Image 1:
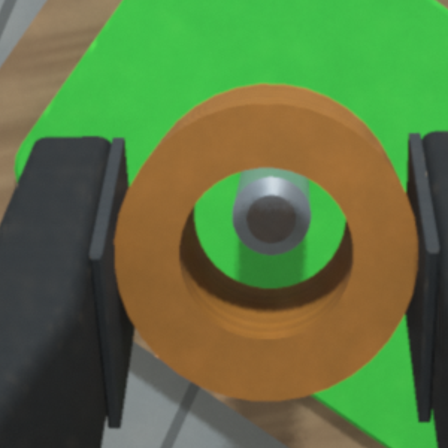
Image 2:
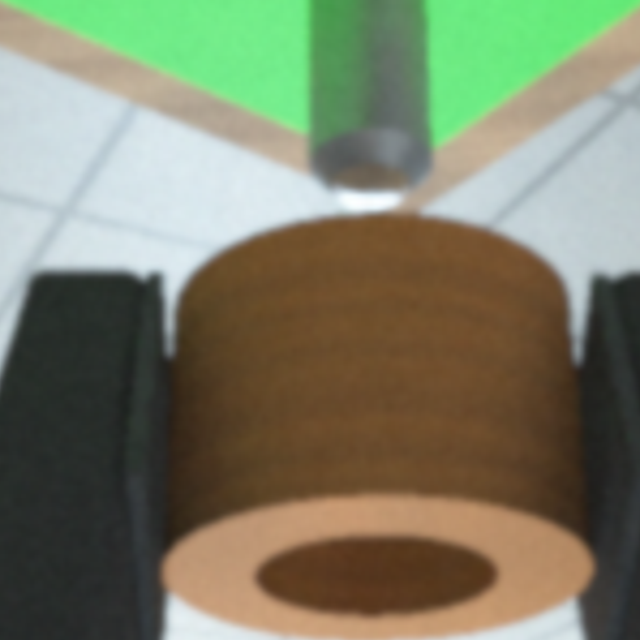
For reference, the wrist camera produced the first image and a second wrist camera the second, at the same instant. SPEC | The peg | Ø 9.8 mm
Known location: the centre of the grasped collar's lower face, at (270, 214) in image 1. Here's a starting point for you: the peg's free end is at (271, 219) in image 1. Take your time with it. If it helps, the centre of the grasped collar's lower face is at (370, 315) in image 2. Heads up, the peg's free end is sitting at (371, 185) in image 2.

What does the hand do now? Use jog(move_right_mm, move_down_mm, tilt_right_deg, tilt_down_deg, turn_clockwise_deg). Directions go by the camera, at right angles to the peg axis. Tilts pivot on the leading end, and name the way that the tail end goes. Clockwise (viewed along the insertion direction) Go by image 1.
jog(0.0, 2.5, 0, 0, 0)
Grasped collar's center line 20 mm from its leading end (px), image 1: (266, 251)
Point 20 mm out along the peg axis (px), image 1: (268, 254)
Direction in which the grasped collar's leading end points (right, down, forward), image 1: [-0.02, -0.12, 0.99]
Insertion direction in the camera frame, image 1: [-0.02, -0.12, 0.99]
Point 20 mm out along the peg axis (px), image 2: (375, 418)
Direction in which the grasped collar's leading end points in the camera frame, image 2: [0.01, -0.90, 0.43]
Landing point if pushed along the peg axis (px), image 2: (368, 203)
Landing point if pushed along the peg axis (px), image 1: (271, 198)
